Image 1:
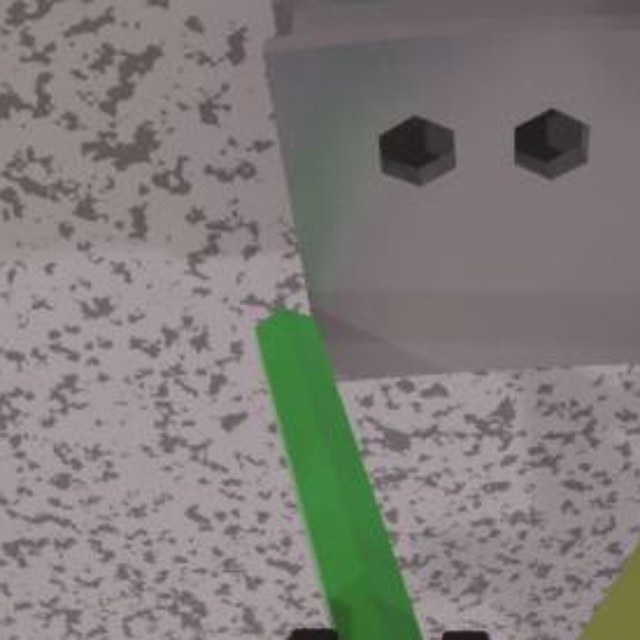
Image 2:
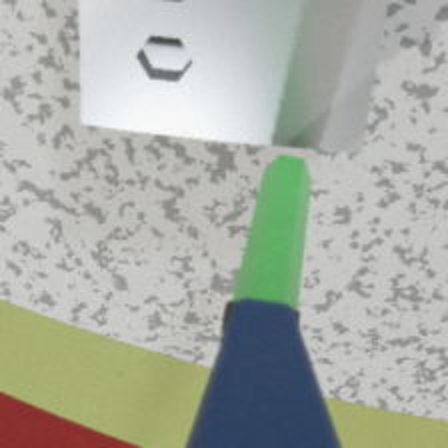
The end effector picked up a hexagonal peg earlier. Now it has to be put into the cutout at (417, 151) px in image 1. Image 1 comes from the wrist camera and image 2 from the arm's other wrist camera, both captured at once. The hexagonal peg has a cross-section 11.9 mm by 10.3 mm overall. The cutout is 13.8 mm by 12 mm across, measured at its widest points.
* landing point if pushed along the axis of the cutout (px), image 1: (286, 316)
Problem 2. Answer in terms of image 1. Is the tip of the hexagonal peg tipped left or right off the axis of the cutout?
left
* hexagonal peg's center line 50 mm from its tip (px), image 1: (343, 529)
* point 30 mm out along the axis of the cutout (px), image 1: (429, 259)
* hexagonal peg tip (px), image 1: (284, 335)
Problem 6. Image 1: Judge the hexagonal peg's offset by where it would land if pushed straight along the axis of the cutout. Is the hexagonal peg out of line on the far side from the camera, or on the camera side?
On the far side from the camera, 34 mm.
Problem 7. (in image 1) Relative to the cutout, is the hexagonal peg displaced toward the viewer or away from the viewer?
Away from the viewer
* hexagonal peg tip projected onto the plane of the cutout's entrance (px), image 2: (288, 161)
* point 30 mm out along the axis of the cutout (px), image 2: (142, 131)
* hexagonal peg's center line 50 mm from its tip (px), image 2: (269, 282)
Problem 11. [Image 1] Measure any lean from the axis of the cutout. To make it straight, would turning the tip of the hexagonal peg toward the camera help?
Yes
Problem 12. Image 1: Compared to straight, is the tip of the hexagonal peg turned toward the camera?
No
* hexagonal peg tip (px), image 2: (288, 174)
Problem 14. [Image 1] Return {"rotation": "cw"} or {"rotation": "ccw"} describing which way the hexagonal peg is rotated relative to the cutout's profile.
{"rotation": "cw"}
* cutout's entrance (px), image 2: (164, 59)
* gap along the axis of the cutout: 5 mm
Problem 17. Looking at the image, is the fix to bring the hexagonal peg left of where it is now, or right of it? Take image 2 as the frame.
The fix is to bring it left.
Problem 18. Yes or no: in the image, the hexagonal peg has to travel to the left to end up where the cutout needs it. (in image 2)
Yes
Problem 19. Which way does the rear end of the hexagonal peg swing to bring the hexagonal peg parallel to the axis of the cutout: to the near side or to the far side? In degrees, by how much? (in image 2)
far side, 12.1°
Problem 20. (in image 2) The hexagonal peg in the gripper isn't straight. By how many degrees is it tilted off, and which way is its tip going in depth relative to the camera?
12.1°, tip away from the camera
